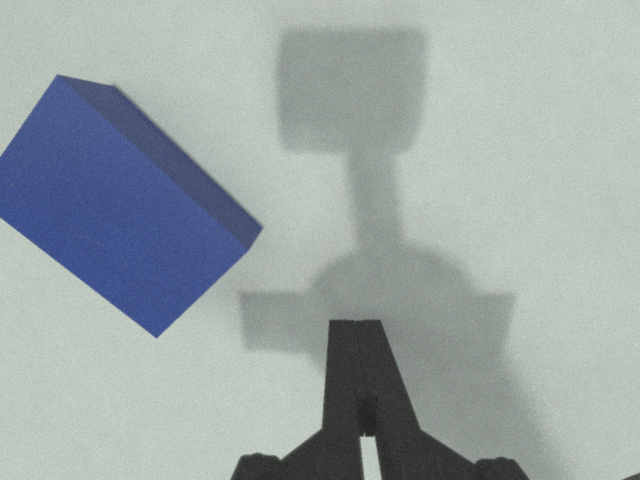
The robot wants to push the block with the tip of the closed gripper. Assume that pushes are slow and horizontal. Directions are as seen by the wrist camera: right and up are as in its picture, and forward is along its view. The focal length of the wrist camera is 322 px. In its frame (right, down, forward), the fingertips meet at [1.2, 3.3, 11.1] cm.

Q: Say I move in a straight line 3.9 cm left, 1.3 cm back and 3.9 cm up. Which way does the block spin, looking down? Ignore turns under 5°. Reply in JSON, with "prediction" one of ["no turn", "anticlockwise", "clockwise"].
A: {"prediction": "anticlockwise"}

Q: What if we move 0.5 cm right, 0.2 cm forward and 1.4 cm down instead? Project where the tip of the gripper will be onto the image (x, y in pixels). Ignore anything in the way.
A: [366, 375]

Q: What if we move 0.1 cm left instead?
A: [351, 336]
